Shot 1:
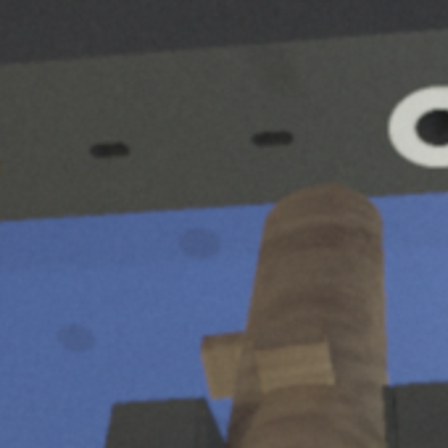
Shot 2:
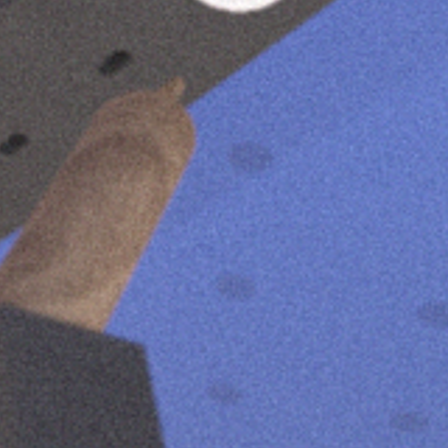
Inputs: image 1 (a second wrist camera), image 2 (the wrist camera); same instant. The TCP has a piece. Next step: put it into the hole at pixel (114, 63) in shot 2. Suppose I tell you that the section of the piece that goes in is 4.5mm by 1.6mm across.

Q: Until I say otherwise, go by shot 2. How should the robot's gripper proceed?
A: Tilt the piece's rear end 12.9° right and 9.6° away from the camera, pivoting on its tip. Turn it 4.0° clockwise, as seen from its rear end. Move the piece 6.6 mm left and 3.3 mm away from the camera. Then push it straight in.

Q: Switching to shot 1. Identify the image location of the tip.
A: [325, 190]

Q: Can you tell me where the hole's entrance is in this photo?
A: [272, 139]

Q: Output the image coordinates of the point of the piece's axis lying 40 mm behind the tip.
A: [311, 382]

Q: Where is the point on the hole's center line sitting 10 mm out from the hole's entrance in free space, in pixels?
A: [267, 193]

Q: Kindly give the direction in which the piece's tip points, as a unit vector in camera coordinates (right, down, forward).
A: [0.06, -0.30, 0.95]

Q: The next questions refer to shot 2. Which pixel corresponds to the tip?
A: [169, 89]

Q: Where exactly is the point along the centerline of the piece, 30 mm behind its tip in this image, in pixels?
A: [71, 259]

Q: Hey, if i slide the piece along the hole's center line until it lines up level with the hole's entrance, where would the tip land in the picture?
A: [174, 53]

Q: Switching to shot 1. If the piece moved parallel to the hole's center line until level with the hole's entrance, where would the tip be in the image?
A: [326, 159]

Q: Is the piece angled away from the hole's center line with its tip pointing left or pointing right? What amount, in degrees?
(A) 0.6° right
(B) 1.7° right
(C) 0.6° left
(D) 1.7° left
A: B

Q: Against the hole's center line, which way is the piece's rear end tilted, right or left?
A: Left
